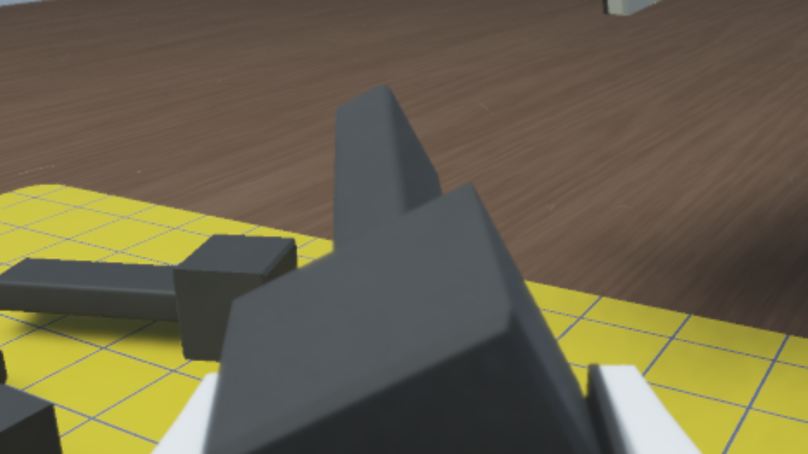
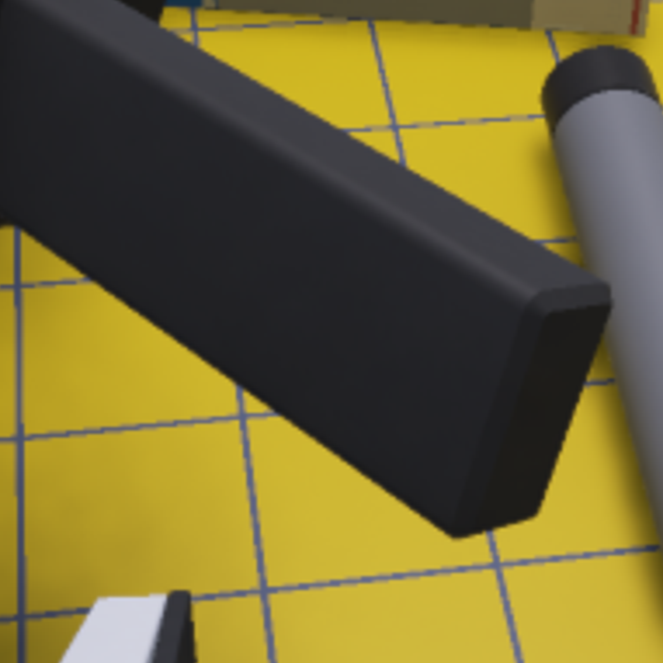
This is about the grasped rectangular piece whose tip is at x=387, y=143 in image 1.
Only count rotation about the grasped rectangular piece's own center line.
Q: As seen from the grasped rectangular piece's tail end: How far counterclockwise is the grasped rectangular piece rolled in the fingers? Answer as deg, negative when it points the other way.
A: 26
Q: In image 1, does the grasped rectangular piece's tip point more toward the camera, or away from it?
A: away
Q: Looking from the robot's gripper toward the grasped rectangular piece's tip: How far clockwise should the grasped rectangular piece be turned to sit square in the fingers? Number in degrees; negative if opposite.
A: 26
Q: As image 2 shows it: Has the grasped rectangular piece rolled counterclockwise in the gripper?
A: no
